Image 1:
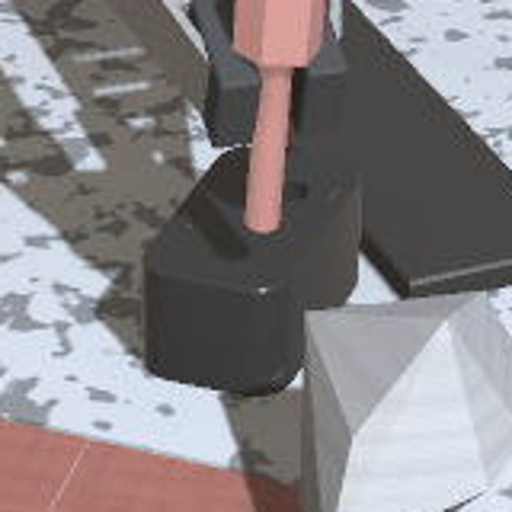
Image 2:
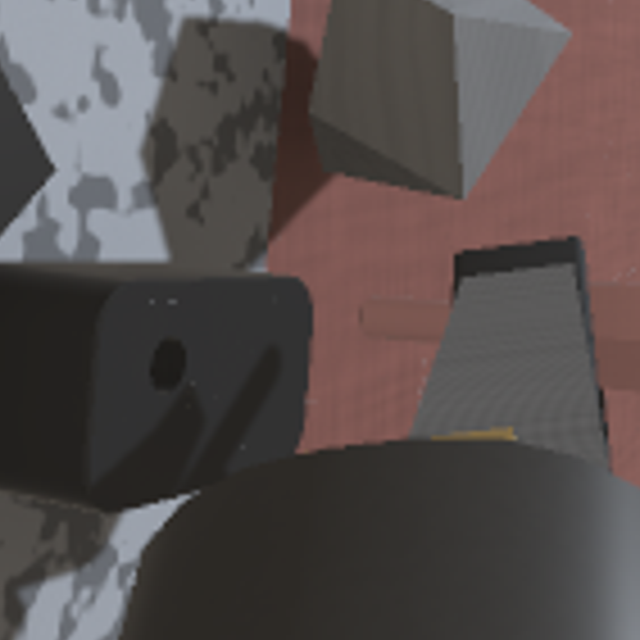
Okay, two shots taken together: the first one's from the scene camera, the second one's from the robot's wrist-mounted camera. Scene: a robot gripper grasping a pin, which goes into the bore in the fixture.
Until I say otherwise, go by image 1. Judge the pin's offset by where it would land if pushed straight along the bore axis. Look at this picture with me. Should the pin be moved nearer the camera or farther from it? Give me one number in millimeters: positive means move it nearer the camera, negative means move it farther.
-26.9 mm

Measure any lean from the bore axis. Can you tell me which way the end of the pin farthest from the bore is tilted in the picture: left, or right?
Right

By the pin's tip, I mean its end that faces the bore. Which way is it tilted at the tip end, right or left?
left

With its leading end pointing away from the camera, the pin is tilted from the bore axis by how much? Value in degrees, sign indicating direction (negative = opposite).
-3

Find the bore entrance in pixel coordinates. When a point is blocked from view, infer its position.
[290, 191]

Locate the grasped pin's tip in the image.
[261, 228]

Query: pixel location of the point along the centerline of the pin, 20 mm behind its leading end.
[271, 109]

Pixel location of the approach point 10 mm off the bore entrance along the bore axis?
[290, 135]

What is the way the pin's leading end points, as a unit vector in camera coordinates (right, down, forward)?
[-0.08, 0.85, 0.52]

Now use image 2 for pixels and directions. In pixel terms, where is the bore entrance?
[168, 365]

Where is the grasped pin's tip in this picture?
[366, 316]

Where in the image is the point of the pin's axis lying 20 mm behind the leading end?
[513, 327]

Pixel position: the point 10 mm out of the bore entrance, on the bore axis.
[248, 377]

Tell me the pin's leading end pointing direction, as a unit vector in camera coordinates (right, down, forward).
[-0.89, -0.05, 0.45]

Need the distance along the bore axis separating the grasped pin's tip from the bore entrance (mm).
9.0

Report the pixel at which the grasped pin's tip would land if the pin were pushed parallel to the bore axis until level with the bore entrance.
[301, 308]

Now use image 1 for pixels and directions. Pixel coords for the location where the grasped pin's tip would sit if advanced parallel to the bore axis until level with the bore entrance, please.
[261, 279]

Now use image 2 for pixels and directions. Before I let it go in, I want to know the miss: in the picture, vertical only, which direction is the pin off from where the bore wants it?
Up
